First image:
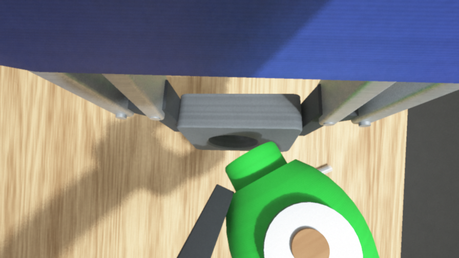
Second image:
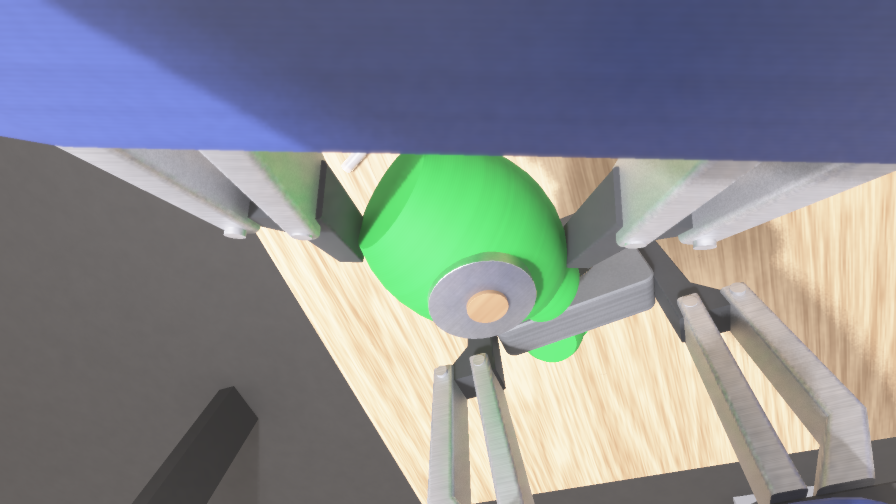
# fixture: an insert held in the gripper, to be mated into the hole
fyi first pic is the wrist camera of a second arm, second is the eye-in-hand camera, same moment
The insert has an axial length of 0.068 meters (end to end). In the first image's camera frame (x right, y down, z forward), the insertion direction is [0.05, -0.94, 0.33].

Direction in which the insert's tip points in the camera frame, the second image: [0.79, 0.43, 0.45]
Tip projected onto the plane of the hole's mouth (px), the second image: [557, 309]
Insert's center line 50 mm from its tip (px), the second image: [439, 223]

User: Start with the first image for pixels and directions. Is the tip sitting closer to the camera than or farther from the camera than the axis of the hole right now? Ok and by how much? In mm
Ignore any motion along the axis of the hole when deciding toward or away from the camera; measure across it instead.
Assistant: Closer, 27 mm

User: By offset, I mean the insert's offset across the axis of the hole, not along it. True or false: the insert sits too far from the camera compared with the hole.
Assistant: False

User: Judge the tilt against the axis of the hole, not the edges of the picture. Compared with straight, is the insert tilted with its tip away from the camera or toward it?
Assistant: It's tilted with its tip toward the camera.

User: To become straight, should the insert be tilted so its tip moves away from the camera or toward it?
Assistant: It should be tilted so its tip moves away from the camera.
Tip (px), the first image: [249, 155]

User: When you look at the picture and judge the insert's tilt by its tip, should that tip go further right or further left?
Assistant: The tip should go further right.

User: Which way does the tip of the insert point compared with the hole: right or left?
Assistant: Left
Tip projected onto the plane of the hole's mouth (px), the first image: [249, 128]
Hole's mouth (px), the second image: [559, 252]
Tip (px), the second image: [550, 288]
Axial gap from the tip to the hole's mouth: 13 mm
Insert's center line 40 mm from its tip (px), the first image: [295, 238]

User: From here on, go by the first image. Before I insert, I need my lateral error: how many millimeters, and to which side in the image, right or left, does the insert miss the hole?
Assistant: 8 mm, right
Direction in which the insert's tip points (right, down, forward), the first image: [-0.47, -0.84, 0.26]
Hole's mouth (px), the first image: [233, 143]
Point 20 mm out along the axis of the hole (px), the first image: [231, 176]
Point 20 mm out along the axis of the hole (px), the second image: [549, 218]

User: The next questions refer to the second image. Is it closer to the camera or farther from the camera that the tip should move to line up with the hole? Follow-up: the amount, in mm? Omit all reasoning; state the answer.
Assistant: Farther, 28 mm

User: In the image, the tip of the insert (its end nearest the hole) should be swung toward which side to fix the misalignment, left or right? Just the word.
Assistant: left

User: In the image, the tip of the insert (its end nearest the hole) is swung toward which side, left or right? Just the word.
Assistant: right
